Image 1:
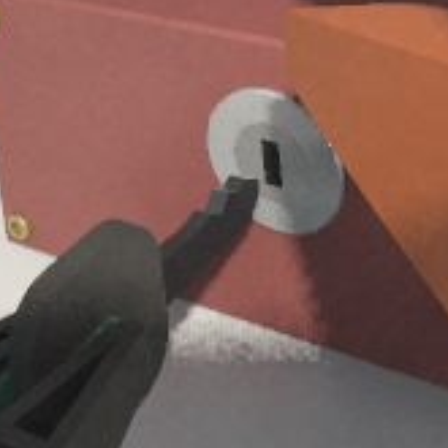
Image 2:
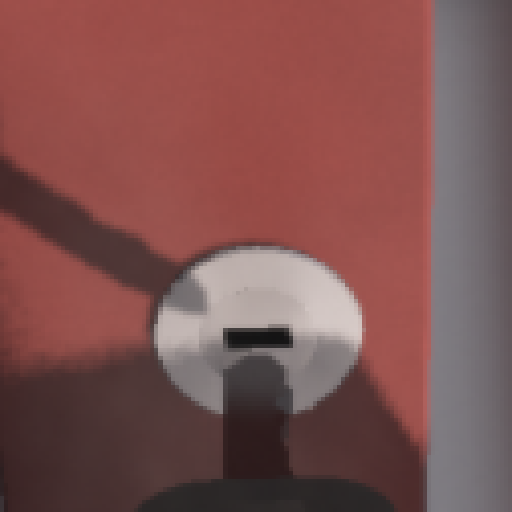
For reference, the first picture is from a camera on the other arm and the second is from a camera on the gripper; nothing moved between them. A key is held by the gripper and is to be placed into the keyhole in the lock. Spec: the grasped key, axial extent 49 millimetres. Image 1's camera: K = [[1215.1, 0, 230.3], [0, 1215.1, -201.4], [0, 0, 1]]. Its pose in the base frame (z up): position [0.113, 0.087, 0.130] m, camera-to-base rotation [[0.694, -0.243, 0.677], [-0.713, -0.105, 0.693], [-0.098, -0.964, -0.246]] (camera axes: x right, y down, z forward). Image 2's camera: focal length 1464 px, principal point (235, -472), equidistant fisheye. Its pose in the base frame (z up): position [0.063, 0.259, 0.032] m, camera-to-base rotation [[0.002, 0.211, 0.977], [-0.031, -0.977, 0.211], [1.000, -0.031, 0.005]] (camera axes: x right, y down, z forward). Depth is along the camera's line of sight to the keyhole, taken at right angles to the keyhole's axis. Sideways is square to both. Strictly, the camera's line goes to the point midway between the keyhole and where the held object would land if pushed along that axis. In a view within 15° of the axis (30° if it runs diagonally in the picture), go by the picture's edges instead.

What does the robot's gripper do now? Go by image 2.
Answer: It's lined up and straight, so guide it straight in.
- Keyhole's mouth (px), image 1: (271, 163)
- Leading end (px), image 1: (251, 184)
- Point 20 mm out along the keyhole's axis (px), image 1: (196, 237)
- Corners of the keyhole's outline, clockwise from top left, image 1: (260, 138), (278, 143), (282, 188), (265, 183)
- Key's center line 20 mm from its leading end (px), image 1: (172, 262)
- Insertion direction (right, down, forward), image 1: [0.54, -0.26, 0.80]
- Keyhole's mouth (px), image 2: (257, 337)
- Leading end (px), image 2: (258, 364)
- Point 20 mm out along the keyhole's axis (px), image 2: (261, 434)
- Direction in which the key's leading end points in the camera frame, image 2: [0.00, 0.01, 1.00]
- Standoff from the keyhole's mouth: 6.0 mm
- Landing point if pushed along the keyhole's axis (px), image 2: (257, 337)
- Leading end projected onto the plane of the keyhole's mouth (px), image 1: (271, 163)

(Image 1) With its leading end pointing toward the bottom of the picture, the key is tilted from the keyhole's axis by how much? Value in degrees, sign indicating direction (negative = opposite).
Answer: 0

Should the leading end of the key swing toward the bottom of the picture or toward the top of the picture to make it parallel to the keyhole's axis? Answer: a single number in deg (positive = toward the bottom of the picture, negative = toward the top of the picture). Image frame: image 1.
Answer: 0

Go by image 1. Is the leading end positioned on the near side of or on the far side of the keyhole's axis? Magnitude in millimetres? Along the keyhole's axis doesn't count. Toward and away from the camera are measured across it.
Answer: 0.0 mm
